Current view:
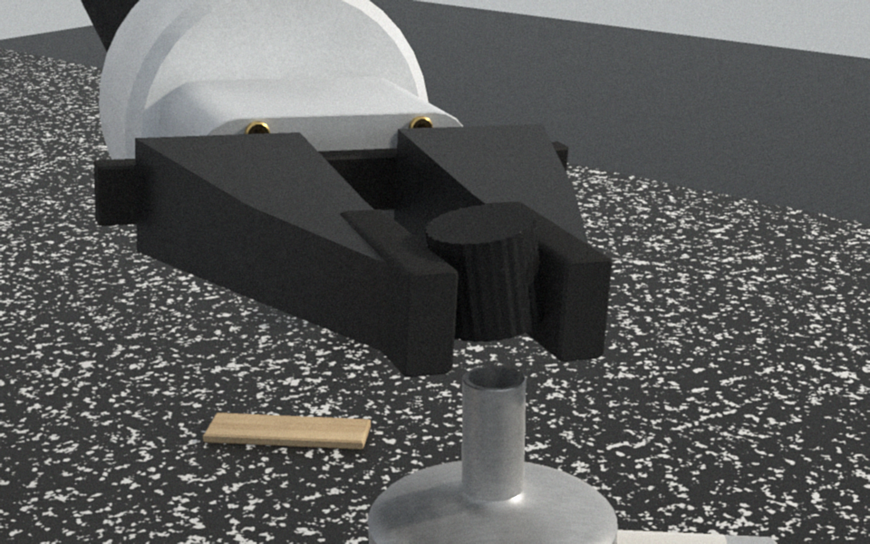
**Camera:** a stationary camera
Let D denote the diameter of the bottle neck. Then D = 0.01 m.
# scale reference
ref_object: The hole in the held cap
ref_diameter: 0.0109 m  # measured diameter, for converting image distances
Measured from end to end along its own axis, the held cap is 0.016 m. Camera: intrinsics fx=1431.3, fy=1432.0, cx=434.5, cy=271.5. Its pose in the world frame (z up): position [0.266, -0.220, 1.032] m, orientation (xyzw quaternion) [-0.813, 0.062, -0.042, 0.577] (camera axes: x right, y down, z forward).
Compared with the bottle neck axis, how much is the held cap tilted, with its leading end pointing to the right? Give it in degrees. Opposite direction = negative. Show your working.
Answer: Leading end at (490, 318)
10 mm back along its center line: (484, 259)
If it were straight, that would be at (491, 258)
The difference has a component of 7.4 px to the left
At about 6.52 px/mm, that's 7.4 / 6.52 = 1.1 mm
Its back end leans asin(1.1 / 10) = 6° that way, so its leading end points to the right
So: +6

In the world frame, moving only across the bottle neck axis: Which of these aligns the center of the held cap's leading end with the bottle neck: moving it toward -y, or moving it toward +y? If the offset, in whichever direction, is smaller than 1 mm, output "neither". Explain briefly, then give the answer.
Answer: Move to the right ≈ 0.6 mm, along [0.98, -0.19, 0.00]
Move away from the viewer ≈ -1.4 mm, along [0.19, 0.98, 0.00]
y: 0.6 × -0.19 + -1.4 × 0.98 = -1.5 mm
So: -y

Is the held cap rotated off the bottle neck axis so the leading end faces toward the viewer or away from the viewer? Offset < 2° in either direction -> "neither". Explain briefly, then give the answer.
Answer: If it were straight, the held cap would be seen about 69° from end-on
It's seen about 66° from end-on
Its back end leans 69 - 66 = 3° toward the viewer, so its leading end points away from the viewer
So: Away

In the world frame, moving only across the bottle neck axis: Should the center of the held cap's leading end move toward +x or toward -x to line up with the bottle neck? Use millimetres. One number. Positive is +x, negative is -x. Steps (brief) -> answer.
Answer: Move to the right ≈ 0.6 mm, along [0.98, -0.19, 0.00]
Move away from the viewer ≈ -1.4 mm, along [0.19, 0.98, 0.00]
x: 0.6 × 0.98 + -1.4 × 0.19 = 0.3 mm
So: +0.3

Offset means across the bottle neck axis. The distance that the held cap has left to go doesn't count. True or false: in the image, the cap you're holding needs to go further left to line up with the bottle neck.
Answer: False

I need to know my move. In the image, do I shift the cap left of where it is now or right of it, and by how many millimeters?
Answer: Right of it, 0.6 mm

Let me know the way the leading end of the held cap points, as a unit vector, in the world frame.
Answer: [0.12, 0.03, -0.99]

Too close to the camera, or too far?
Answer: Too far.

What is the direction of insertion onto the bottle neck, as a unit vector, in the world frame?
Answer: [0.00, 0.00, -1.00]
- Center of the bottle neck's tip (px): (494, 377)
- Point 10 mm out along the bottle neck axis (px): (494, 318)
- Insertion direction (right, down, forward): [0.00, 0.94, 0.33]
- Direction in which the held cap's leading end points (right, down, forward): [0.12, 0.92, 0.37]

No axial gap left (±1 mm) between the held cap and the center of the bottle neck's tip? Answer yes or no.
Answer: No
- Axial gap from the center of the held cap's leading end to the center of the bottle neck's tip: 9.4 mm
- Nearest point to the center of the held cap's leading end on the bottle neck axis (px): (494, 322)
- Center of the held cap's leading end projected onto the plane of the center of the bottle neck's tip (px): (490, 374)
